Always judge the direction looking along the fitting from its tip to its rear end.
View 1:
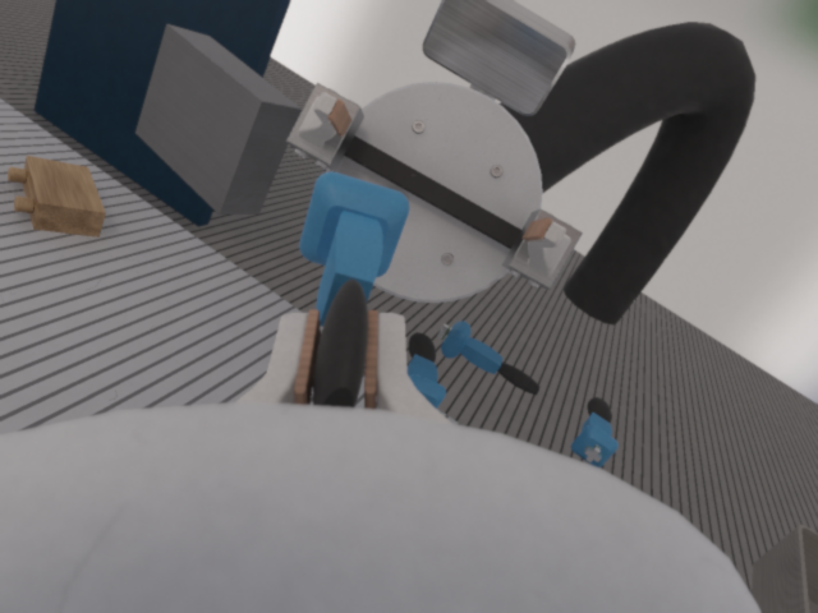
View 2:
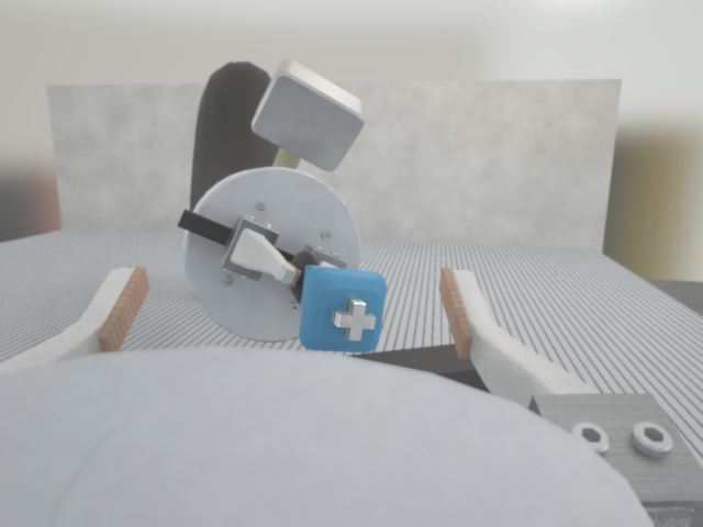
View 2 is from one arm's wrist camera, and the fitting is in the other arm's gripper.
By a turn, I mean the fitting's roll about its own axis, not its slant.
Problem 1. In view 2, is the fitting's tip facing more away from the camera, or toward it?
Toward
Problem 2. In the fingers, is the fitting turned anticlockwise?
Yes
